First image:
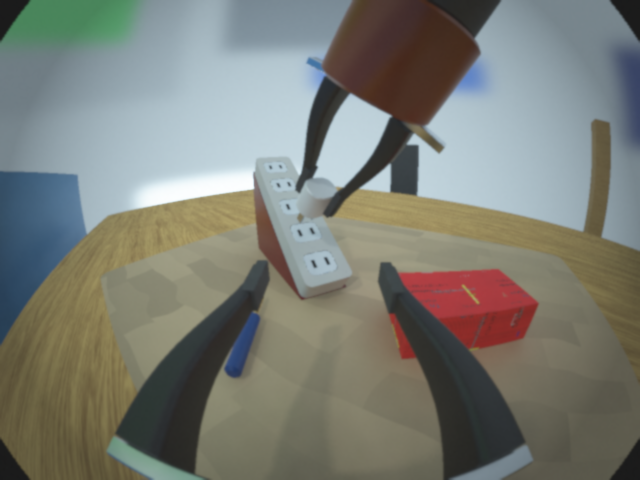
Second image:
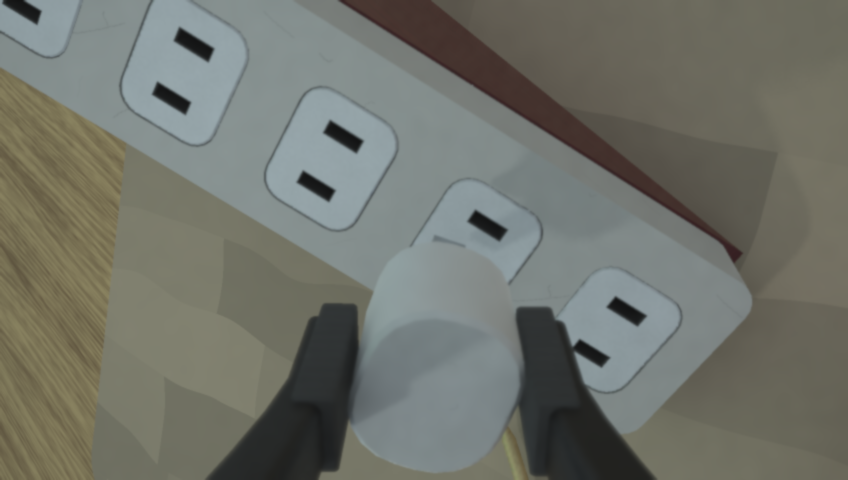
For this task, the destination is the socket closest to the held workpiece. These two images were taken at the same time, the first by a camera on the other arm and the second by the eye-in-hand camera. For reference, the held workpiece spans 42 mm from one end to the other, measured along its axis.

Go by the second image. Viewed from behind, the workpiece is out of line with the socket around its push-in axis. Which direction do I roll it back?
Clockwise
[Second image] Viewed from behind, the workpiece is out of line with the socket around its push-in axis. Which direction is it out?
Counterclockwise
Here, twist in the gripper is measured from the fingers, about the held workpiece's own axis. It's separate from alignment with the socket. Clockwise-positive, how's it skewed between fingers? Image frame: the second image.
+19°
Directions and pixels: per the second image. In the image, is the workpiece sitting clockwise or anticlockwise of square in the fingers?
clockwise
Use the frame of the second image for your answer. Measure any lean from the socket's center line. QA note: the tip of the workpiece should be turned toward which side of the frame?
Right
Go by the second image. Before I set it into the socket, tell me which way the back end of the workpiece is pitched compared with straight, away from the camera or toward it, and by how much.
Toward the camera by 2°
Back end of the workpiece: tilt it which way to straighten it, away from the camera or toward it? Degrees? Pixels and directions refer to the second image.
Away from the camera, 2°
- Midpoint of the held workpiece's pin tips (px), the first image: x=304, y=219
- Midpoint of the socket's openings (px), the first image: x=306, y=231
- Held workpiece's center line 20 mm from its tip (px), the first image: x=312, y=205
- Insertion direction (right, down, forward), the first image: [-0.26, 0.61, 0.75]
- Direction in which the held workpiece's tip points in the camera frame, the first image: [-0.36, 0.53, 0.77]
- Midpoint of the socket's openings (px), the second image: x=471, y=248
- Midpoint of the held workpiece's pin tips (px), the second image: x=437, y=270
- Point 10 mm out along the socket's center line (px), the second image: x=466, y=269
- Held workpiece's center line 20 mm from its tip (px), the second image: x=436, y=321
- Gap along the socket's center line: 12.7 mm
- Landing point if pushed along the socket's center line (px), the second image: x=445, y=245
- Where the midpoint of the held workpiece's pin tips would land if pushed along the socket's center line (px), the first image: x=301, y=228
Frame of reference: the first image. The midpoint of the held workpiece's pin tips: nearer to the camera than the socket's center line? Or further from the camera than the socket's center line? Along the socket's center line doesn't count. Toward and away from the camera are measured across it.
Further
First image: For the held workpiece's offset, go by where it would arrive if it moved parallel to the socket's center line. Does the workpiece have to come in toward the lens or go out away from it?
in
